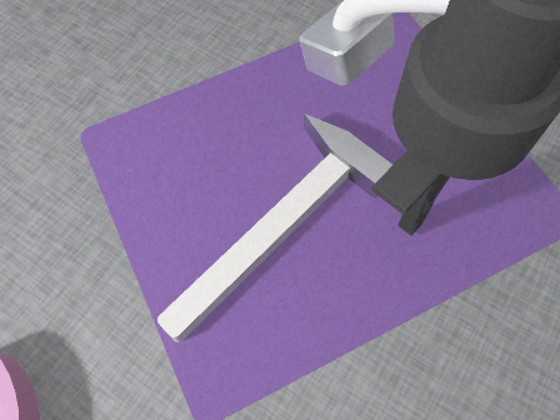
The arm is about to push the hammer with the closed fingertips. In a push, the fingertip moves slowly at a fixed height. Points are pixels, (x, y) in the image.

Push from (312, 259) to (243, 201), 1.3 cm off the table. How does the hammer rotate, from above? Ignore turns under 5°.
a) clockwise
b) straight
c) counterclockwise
a
